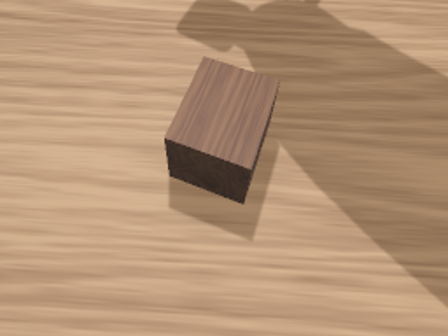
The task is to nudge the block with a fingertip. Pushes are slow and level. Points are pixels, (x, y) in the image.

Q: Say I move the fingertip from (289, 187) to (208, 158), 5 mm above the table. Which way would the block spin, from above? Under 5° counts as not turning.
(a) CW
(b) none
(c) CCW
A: a

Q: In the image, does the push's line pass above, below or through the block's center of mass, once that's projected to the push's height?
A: Below it

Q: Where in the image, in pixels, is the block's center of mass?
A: (223, 129)
